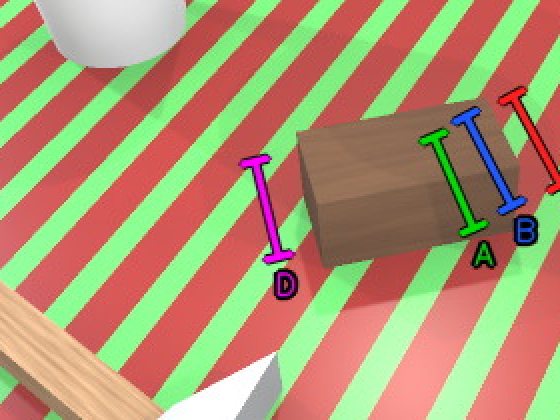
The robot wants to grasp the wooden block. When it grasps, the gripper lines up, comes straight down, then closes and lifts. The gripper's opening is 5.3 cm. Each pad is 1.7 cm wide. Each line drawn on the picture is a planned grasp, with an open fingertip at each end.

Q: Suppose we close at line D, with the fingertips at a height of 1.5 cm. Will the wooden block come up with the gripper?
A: No
